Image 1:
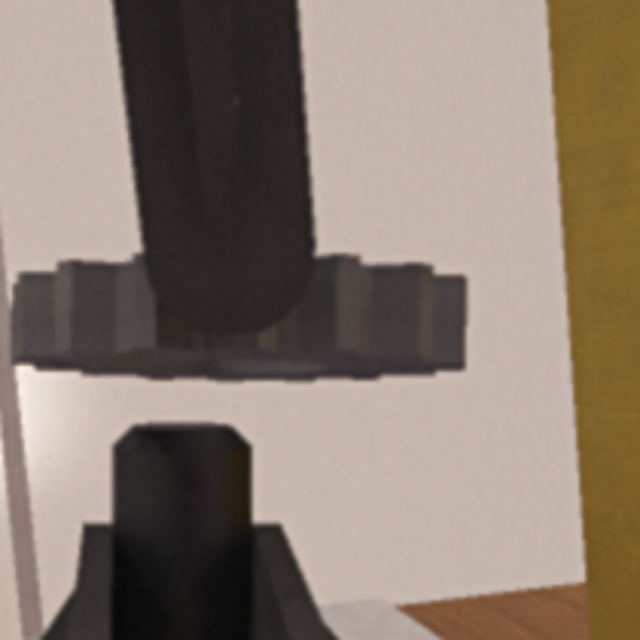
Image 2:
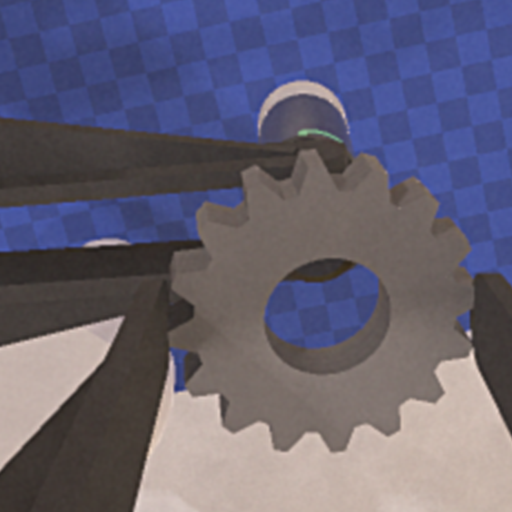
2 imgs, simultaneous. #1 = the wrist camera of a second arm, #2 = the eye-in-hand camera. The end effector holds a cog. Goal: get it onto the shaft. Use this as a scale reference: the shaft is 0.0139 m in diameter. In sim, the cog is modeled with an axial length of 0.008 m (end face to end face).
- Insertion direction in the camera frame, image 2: [-0.04, -0.33, 0.94]
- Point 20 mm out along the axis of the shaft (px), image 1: (183, 218)
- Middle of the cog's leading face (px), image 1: (235, 367)
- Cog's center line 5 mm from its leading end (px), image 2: (324, 308)
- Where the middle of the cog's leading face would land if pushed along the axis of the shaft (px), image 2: (317, 277)

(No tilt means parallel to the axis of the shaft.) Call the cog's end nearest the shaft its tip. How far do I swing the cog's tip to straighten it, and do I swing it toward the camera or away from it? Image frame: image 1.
6°, away from the camera

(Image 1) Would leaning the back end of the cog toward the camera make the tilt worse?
No
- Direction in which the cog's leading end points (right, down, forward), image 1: [-0.02, 1.00, -0.03]
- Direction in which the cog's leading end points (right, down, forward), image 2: [-0.15, -0.33, 0.93]
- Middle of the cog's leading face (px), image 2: (319, 293)
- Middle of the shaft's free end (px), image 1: (182, 425)
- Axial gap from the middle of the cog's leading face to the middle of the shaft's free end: 5.7 mm
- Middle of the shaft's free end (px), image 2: (316, 245)
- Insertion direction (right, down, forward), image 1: [0.00, 1.00, 0.08]
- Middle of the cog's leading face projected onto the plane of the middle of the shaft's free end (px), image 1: (235, 426)
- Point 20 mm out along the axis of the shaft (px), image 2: (322, 304)
